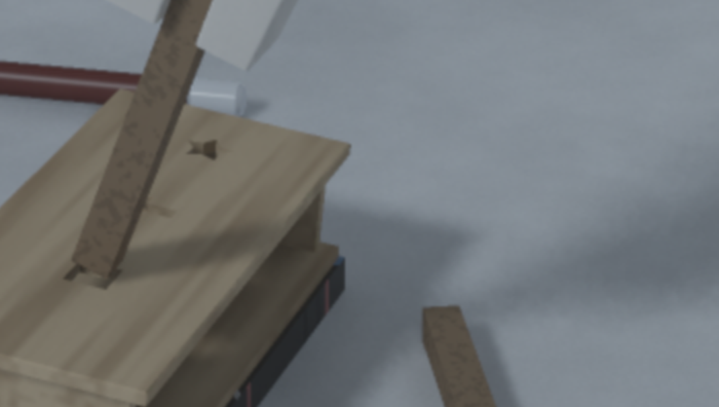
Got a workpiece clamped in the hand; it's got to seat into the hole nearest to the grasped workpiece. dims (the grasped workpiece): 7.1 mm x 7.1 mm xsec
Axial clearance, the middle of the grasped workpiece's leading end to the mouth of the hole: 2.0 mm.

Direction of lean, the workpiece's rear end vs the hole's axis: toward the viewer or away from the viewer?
Toward
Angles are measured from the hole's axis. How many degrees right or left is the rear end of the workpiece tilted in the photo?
14° right.
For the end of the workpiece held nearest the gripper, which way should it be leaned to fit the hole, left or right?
left
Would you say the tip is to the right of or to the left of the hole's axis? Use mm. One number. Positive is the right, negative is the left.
0
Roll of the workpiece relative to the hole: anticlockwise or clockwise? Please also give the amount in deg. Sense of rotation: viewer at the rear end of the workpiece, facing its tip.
0°
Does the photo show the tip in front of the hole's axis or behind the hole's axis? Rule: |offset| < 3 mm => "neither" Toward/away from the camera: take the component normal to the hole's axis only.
neither
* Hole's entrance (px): (93, 274)
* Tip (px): (96, 262)
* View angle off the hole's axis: 62°
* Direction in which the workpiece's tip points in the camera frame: [-0.35, 0.74, 0.57]
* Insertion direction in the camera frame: [-0.10, 0.85, 0.52]
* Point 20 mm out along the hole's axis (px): (100, 170)
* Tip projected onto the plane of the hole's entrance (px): (95, 272)
